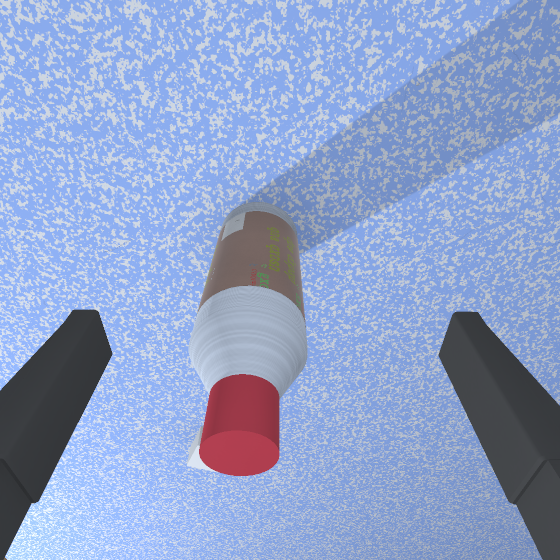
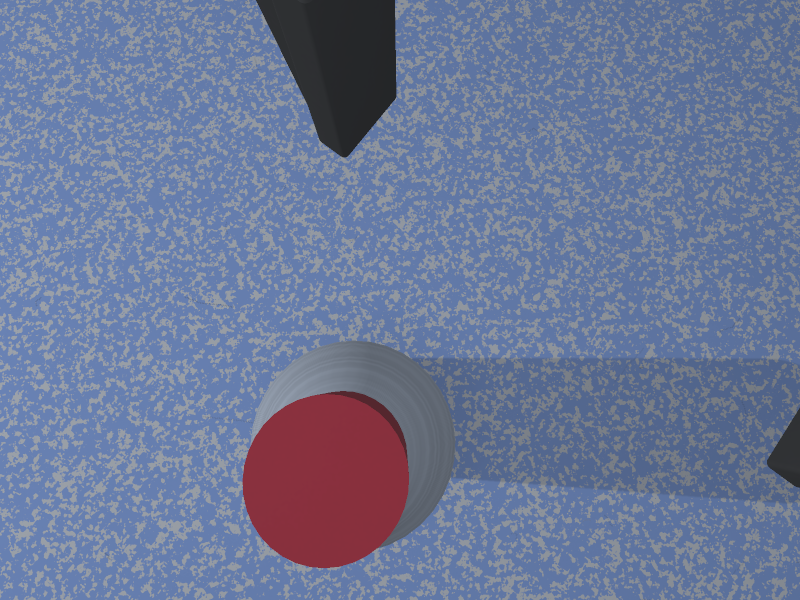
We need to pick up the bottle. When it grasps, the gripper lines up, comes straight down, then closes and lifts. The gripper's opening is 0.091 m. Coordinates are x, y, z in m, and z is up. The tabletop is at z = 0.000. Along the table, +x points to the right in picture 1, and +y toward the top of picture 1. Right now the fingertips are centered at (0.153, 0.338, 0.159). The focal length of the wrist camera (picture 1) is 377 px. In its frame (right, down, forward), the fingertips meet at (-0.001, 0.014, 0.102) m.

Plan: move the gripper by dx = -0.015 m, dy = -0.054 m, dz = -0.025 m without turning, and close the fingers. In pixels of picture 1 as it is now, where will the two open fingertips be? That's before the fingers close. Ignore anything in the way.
(127, 390) and (353, 391)

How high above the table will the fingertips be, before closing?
0.134 m

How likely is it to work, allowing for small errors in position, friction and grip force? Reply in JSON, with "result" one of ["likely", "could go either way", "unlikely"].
{"result": "likely"}
